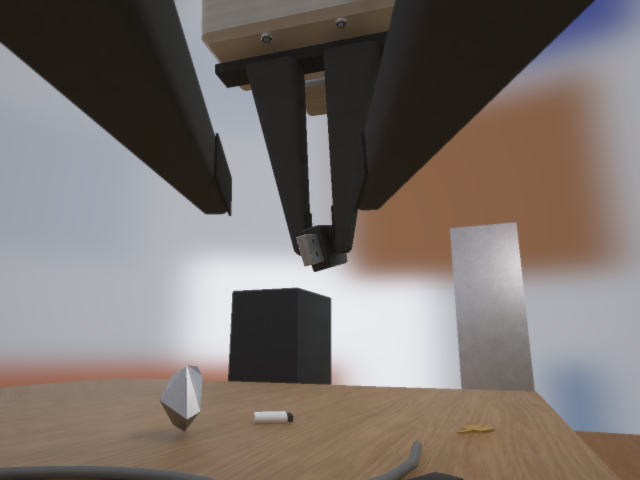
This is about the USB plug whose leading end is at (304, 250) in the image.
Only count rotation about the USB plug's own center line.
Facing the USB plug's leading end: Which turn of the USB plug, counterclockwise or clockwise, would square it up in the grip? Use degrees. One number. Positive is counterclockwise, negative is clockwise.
-12

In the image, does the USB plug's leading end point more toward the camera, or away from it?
Toward
